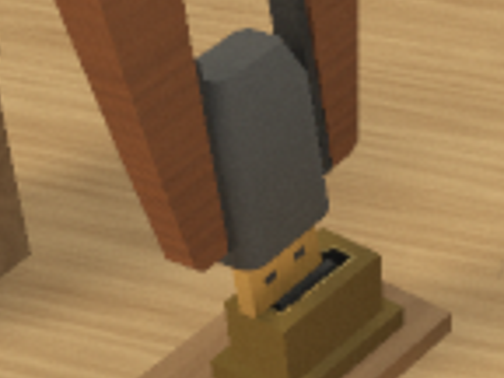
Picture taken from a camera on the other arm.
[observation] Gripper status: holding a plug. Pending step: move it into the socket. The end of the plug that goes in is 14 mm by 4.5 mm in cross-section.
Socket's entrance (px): (303, 277)
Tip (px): (277, 286)
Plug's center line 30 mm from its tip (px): (240, 96)
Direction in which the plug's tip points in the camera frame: [0.07, 0.83, 0.55]

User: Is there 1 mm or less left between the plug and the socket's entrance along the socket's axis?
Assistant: Yes
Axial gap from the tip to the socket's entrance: 0 mm
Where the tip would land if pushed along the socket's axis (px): (277, 288)

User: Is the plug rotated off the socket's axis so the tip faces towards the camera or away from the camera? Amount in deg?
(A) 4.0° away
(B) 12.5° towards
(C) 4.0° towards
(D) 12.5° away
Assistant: C

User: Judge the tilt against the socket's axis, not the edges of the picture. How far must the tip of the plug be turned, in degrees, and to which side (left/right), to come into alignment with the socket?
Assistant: 4.0 degrees, left

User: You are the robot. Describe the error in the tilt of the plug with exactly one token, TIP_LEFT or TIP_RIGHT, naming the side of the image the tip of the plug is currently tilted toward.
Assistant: TIP_RIGHT

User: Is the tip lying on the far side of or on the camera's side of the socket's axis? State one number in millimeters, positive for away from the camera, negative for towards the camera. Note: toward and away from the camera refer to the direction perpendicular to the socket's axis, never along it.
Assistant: -2

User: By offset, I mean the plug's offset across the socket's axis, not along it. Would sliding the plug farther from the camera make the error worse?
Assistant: No
